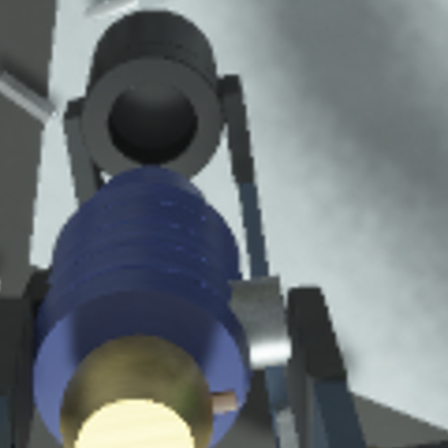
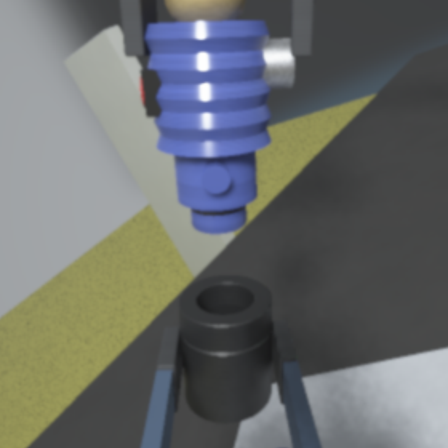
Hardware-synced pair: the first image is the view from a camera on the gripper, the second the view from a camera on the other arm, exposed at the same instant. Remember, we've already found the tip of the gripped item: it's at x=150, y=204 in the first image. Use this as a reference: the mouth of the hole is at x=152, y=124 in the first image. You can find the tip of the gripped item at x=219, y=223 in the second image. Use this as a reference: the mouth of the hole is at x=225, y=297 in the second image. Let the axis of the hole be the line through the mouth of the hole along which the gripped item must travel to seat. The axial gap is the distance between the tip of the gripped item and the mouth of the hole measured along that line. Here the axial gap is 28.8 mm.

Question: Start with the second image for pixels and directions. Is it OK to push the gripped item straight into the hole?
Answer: Not yet. Move the gripped item 0.9 mm right and 4.8 mm away from the camera. Then slide it straight in.
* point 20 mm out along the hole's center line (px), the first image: x=151, y=161
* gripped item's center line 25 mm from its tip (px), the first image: x=146, y=270
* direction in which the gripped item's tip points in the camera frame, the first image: [-0.04, -0.27, 0.96]
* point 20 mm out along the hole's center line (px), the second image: x=223, y=242
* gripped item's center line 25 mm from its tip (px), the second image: x=214, y=141
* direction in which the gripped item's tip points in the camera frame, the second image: [0.03, 0.94, 0.33]
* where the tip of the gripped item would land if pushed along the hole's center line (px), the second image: x=222, y=306
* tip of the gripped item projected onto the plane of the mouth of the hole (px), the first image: x=151, y=145
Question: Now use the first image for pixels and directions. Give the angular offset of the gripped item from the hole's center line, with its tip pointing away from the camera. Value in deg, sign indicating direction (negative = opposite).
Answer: 0
